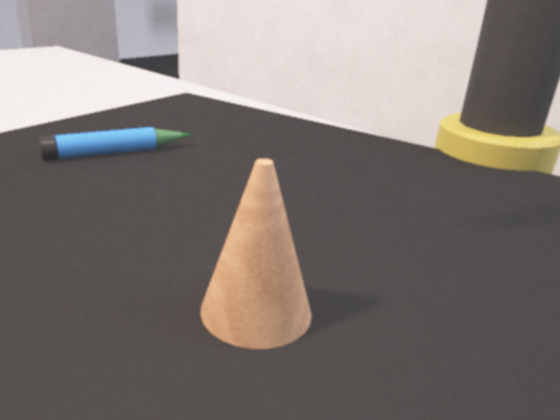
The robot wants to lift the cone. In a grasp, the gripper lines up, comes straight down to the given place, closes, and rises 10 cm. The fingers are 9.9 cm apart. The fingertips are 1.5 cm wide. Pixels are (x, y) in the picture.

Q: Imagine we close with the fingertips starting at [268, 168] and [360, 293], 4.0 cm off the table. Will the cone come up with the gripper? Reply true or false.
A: false
